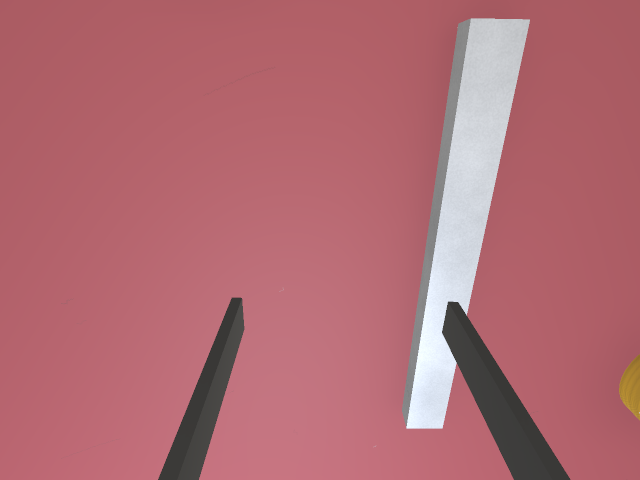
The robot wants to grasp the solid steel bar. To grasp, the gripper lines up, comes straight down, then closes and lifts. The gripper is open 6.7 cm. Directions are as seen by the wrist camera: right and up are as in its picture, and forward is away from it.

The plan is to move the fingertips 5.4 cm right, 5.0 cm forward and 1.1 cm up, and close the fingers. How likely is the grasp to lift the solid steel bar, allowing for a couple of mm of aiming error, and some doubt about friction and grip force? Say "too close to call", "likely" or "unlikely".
likely

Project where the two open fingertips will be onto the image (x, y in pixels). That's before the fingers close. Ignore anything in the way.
[379, 268] and [520, 271]

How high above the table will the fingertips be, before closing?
0.8 cm

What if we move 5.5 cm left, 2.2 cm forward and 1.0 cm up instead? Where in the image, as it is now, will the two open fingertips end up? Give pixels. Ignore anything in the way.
[116, 274] and [286, 277]

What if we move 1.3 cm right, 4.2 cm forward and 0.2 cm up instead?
[292, 288] and [440, 291]

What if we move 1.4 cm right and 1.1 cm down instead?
[286, 344] and [486, 348]

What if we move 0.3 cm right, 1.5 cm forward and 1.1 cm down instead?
[261, 333] and [439, 336]

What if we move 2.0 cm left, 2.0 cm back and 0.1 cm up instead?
[158, 321] and [398, 325]

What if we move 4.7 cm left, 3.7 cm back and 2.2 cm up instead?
[7, 250] and [297, 256]

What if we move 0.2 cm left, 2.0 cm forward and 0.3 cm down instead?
[249, 308] and [421, 311]

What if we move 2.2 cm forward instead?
[255, 301] and [425, 304]
